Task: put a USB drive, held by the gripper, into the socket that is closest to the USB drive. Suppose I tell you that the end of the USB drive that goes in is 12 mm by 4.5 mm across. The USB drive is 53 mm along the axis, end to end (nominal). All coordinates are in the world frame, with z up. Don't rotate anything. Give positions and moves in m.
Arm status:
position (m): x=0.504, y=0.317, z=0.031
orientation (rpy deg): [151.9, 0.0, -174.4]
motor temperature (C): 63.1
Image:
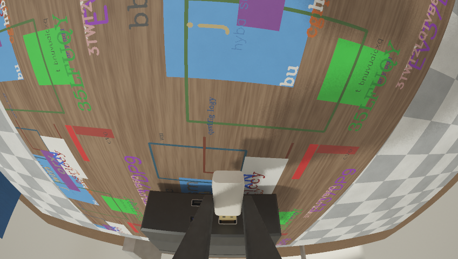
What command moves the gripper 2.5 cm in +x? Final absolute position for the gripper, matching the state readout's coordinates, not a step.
x=0.529, y=0.317, z=0.031
